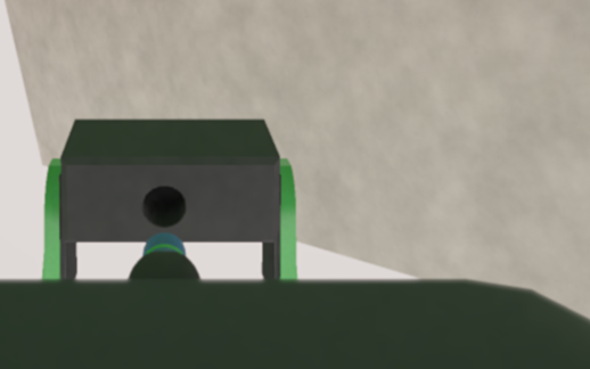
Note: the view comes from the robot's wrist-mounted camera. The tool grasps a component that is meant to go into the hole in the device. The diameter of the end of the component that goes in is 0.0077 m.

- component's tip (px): (164,253)
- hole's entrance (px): (164,206)
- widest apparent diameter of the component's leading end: 43 px
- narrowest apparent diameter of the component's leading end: 43 px
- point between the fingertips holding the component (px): (164,324)
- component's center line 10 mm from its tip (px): (164,270)
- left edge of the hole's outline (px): (142,206)
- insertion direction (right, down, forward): [0.00, -0.19, 0.98]
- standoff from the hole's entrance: 21.0 mm
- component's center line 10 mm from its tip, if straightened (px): (164,281)
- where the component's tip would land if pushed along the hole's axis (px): (164,206)
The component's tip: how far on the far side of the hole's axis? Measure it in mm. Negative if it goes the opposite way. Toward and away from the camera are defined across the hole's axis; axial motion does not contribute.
-0.1
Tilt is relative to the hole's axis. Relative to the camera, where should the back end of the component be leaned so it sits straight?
Away from the camera
